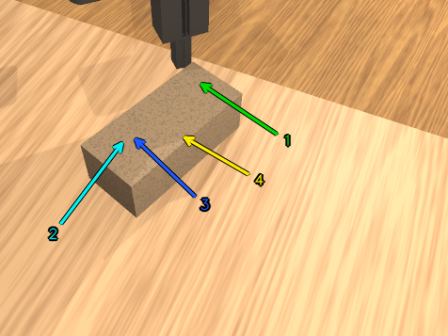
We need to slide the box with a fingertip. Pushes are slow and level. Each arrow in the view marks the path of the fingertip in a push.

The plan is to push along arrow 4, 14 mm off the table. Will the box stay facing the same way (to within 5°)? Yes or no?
No
